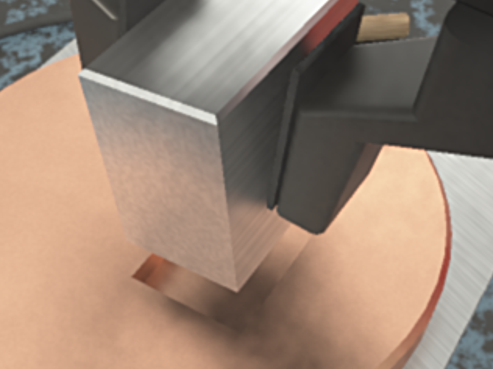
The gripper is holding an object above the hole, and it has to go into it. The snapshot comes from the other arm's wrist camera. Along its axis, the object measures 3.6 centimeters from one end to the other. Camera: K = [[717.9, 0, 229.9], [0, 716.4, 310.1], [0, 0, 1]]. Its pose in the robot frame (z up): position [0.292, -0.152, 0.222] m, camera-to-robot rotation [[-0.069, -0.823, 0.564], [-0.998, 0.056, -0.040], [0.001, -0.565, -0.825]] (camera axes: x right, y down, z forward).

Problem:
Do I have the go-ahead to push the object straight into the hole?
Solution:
No. Tilt the object's top 5° to the right and 2° toward the viewer, pivoting on its leading end. Then push it straight in.

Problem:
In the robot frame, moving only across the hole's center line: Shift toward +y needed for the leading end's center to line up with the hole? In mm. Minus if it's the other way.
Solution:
0

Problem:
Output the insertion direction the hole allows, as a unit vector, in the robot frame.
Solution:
[0.00, 0.00, -1.00]

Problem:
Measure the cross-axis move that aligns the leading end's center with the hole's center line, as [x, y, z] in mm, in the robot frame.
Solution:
[0.2, 0.0, 0.0]

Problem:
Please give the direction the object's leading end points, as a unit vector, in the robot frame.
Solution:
[-0.05, -0.08, -1.00]
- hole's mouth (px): (240, 234)
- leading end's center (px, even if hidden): (241, 198)
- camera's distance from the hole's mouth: 14.3 cm
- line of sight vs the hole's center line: 40°
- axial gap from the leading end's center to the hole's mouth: 11 mm
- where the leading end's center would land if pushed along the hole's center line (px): (240, 235)
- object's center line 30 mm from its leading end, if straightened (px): (244, 60)
